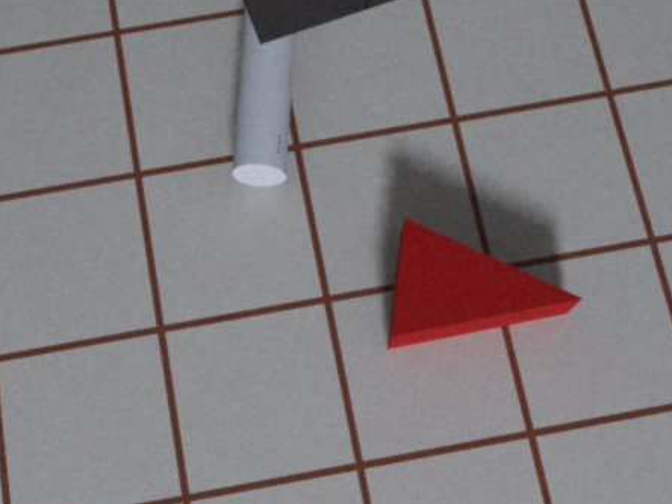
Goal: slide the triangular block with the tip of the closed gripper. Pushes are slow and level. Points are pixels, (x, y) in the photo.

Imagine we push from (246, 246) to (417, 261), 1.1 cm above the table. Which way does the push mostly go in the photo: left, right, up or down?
right

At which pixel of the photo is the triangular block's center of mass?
(455, 291)

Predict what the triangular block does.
It slides, and turns clockwise by about 15° (seen from above).
